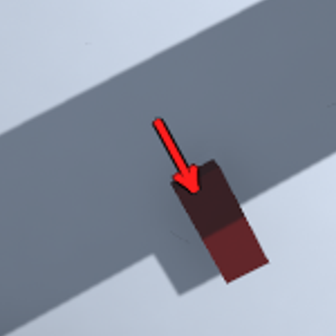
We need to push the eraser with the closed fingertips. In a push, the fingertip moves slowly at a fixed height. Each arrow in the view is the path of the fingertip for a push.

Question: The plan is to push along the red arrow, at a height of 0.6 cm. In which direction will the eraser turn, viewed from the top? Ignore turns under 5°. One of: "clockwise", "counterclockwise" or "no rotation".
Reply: no rotation
